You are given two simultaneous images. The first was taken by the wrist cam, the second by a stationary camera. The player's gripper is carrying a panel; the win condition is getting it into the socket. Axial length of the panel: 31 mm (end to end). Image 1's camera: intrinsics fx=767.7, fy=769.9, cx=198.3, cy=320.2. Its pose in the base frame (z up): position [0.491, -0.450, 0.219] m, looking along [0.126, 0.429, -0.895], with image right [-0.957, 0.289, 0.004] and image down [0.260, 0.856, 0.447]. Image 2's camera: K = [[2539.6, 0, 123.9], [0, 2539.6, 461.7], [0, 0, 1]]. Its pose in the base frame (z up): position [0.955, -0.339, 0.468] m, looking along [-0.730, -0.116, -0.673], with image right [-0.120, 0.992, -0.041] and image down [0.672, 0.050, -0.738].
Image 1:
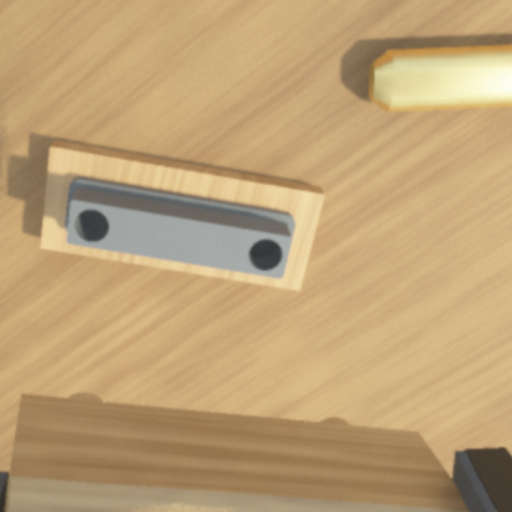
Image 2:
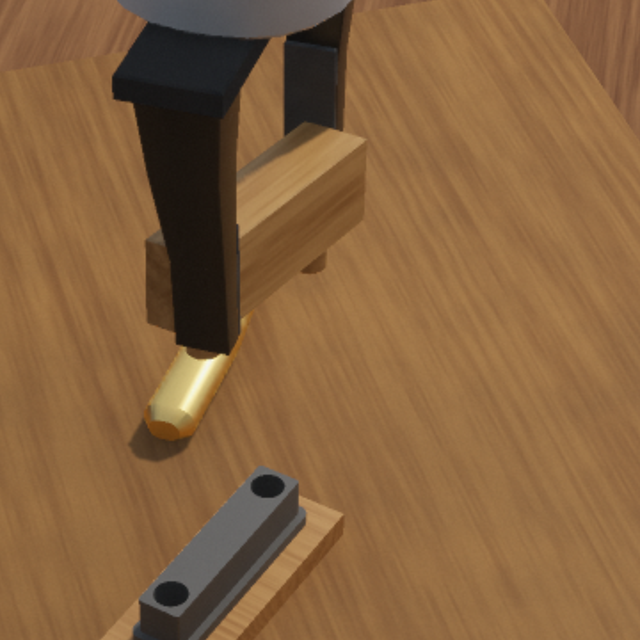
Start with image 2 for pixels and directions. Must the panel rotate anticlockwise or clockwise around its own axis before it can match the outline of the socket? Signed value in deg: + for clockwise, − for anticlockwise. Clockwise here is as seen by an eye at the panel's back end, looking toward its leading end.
-1
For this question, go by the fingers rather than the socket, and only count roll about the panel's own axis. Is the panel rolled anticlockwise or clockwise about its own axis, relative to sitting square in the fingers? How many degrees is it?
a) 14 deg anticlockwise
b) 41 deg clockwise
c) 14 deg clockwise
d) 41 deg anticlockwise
c
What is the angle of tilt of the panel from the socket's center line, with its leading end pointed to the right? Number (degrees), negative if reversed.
-1
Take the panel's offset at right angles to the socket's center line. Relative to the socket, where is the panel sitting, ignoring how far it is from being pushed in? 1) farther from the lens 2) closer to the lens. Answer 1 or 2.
1
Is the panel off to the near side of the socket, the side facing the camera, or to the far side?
far
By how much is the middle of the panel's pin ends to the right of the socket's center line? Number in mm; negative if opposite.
9.5
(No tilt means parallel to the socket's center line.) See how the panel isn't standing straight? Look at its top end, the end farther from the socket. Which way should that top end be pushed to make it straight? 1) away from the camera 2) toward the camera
2
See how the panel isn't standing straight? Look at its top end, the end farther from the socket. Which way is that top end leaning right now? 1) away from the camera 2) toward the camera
1
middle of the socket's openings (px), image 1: [179, 240]
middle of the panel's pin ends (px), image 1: [210, 423]
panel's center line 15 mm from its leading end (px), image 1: [224, 475]
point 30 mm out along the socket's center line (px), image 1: [176, 290]
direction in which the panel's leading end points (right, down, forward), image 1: [-0.13, -0.42, 0.90]
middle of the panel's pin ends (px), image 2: [257, 308]
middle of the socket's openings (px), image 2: [220, 538]
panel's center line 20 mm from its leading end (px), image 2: [259, 230]
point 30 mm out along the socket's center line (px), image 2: [218, 447]
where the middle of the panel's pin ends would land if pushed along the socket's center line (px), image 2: [259, 529]
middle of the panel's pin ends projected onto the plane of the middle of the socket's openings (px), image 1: [205, 268]
